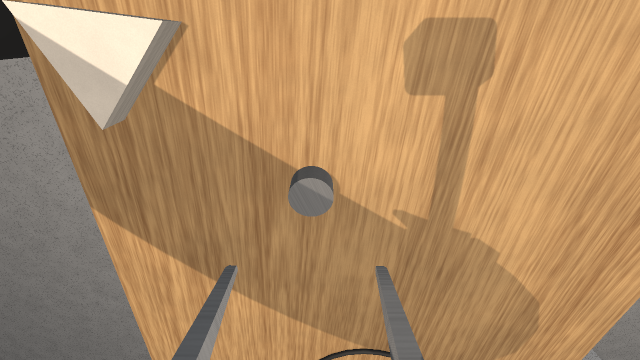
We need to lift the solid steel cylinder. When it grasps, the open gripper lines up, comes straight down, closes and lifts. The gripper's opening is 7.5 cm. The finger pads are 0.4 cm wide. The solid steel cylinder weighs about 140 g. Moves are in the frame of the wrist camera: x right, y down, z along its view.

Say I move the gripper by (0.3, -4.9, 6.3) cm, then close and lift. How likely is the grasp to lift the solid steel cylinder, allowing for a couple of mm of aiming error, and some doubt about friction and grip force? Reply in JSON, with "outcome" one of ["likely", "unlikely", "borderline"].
{"outcome": "borderline"}
